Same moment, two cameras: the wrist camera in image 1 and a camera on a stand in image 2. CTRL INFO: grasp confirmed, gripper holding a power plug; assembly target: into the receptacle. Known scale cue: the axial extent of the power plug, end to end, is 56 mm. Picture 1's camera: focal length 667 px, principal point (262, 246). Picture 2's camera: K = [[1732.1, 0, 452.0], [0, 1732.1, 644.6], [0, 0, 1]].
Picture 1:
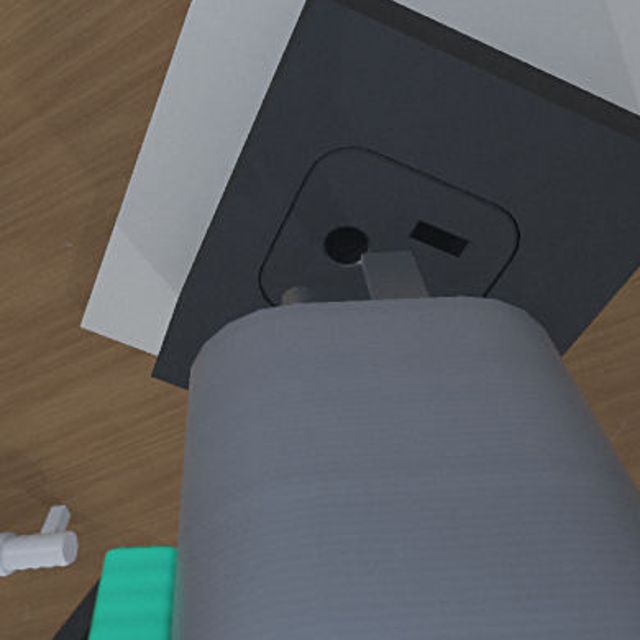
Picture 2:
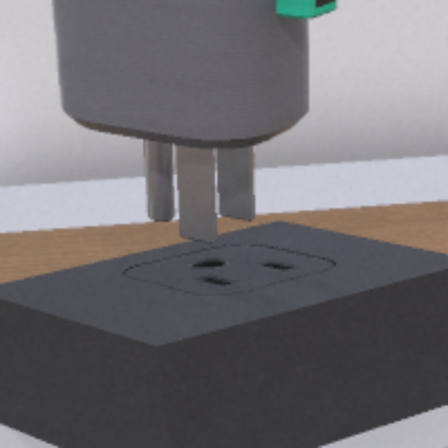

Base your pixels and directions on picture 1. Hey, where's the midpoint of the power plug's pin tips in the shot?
(343, 296)
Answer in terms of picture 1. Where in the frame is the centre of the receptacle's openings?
(384, 262)
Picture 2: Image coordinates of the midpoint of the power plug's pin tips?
(191, 224)
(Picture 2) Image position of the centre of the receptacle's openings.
(229, 268)
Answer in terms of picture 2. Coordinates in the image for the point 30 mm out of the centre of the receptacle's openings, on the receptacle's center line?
(209, 84)
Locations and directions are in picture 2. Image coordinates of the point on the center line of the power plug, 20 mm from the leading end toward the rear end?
(186, 104)
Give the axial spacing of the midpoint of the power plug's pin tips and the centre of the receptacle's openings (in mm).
7.4
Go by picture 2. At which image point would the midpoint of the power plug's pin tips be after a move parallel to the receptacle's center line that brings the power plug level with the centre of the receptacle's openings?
(196, 267)
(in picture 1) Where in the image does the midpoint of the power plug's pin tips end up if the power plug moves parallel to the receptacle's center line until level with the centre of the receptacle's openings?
(342, 266)
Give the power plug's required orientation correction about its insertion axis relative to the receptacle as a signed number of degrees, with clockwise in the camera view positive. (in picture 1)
24°
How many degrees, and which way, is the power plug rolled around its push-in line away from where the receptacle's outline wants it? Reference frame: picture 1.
24° counterclockwise.
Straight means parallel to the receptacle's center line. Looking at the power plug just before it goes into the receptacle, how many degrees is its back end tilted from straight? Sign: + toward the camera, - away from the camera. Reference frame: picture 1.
-5°
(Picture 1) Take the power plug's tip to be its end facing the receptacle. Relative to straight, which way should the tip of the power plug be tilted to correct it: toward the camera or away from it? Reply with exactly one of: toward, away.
away
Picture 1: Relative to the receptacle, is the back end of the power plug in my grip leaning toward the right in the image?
Yes
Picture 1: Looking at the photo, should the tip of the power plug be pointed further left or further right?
It should be pointed further right.
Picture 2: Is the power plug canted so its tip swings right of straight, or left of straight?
Left
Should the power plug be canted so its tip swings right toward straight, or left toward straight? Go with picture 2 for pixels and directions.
Right
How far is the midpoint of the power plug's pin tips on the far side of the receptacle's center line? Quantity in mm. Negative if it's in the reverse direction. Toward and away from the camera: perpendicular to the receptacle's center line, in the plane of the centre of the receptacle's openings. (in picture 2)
2.4
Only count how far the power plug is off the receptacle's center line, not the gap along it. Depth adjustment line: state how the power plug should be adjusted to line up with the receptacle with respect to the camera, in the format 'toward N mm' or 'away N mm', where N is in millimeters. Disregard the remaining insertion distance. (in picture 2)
toward 2.4 mm
